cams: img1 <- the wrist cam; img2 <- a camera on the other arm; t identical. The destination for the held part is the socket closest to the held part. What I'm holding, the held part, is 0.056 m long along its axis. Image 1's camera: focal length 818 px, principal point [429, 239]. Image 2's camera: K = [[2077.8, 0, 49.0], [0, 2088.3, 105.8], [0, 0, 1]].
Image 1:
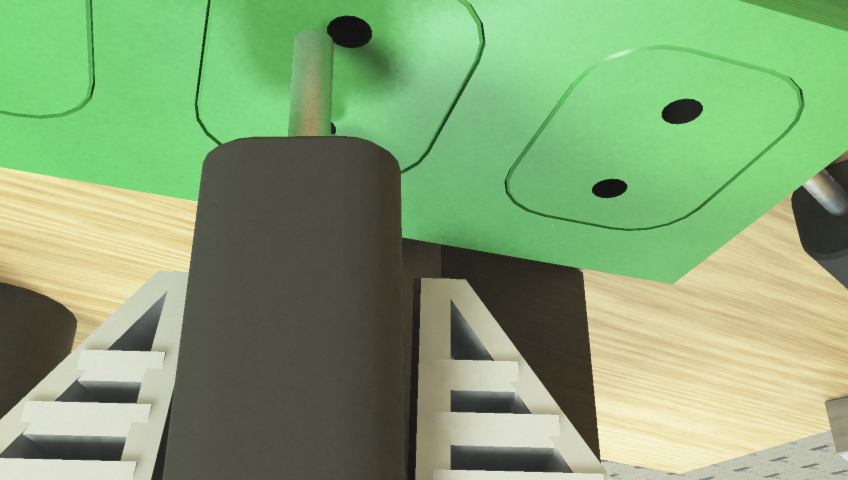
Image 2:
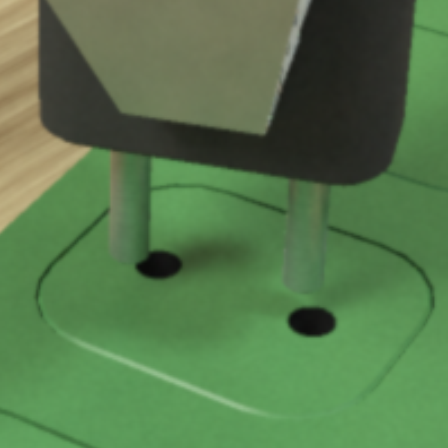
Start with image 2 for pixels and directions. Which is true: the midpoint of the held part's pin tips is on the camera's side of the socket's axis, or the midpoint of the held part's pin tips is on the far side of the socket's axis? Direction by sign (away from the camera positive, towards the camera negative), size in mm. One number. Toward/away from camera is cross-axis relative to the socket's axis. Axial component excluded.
-0.4

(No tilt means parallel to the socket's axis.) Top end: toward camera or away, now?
away

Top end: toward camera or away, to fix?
toward

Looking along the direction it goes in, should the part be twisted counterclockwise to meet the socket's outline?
No.

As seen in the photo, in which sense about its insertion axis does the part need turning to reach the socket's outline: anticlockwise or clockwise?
clockwise

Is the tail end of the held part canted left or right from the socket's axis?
Right

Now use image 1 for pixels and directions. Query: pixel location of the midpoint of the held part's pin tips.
[322, 94]

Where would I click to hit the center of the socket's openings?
[331, 84]

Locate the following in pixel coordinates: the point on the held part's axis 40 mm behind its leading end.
[307, 419]

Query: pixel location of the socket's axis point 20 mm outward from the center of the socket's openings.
[319, 220]

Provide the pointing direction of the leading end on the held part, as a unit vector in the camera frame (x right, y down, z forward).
[-0.03, -0.88, 0.48]

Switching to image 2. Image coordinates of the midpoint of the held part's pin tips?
[215, 269]

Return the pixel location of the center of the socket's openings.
[233, 292]

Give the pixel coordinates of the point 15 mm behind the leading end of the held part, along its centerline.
[220, 151]

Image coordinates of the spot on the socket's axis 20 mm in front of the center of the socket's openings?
[235, 139]

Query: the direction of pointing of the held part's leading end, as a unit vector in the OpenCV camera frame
[0.01, 0.85, 0.52]

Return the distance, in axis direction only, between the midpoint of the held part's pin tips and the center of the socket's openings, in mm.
3.3 mm

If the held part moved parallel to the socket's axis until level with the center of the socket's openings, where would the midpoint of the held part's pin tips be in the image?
[214, 294]

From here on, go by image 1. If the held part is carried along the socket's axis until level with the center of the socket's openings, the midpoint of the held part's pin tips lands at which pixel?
[324, 73]

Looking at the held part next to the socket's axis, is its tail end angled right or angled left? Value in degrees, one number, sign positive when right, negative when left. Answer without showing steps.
2
